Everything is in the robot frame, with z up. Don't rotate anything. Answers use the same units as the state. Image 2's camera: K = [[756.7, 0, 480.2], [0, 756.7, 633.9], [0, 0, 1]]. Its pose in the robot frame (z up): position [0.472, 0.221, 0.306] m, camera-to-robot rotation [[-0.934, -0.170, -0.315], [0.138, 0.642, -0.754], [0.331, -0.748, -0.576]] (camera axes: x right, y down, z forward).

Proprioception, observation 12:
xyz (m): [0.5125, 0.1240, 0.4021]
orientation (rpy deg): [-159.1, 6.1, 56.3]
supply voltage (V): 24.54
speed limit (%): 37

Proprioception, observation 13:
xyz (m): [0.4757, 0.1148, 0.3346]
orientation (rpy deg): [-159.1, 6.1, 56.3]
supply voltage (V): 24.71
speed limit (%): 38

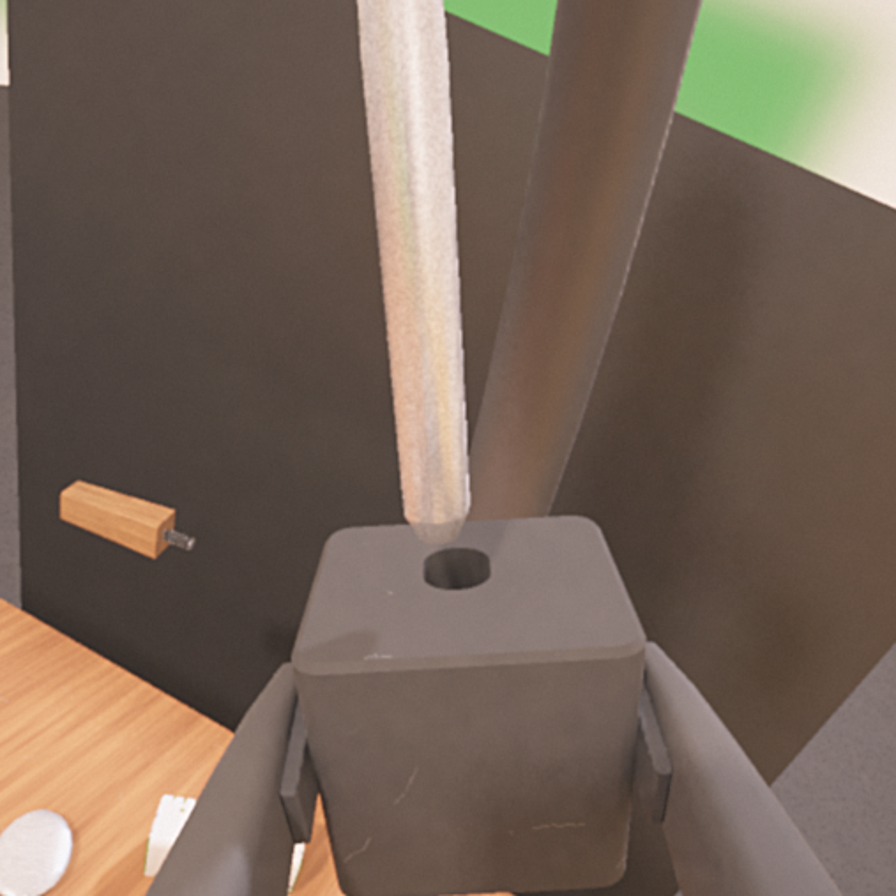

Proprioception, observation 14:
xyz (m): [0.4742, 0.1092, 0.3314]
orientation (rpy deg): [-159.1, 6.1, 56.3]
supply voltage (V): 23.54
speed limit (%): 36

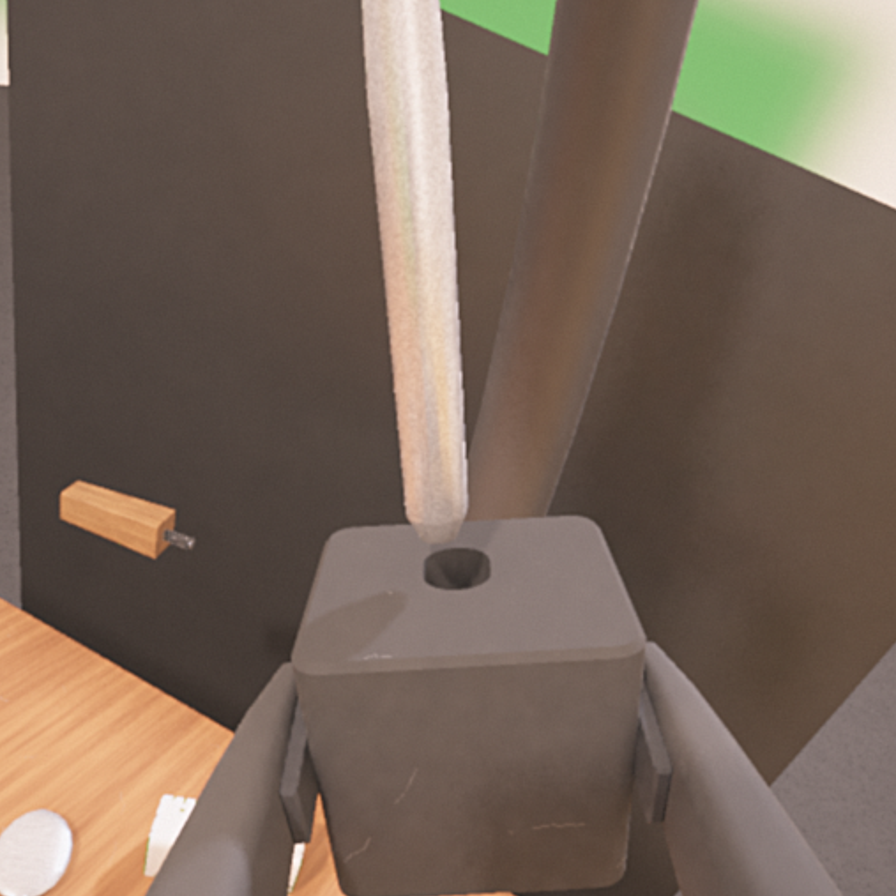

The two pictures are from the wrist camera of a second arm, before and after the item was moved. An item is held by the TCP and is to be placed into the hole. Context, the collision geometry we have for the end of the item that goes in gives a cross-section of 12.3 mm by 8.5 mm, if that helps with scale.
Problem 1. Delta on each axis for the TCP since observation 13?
[-0.0015, -0.0056, -0.0032]
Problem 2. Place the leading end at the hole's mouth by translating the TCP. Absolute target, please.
[0.4699, 0.1096, 0.3265]
